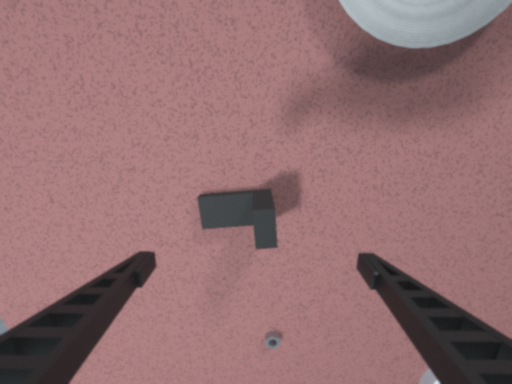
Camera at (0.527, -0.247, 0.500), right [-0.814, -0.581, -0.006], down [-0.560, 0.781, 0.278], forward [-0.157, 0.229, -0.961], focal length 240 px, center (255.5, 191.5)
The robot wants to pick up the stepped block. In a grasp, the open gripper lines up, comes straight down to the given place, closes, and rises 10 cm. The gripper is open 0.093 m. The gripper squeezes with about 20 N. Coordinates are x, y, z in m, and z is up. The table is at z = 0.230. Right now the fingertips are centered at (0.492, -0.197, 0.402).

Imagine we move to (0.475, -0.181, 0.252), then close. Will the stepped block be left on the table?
No.

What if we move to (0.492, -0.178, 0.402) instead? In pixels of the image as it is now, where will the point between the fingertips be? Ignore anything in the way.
(234, 286)

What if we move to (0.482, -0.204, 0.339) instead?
(273, 211)

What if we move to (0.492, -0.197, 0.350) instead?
(256, 217)

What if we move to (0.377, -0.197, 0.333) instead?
(371, 286)
